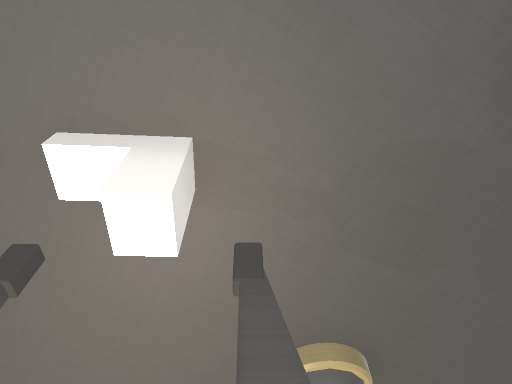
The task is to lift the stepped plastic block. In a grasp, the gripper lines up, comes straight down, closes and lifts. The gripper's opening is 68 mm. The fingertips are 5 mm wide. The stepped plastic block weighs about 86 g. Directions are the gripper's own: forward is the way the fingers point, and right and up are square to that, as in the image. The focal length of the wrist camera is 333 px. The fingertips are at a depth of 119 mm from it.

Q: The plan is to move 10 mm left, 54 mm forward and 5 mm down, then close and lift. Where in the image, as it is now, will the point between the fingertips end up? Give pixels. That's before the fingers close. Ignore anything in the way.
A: [151, 184]

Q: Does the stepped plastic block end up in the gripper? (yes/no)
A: yes
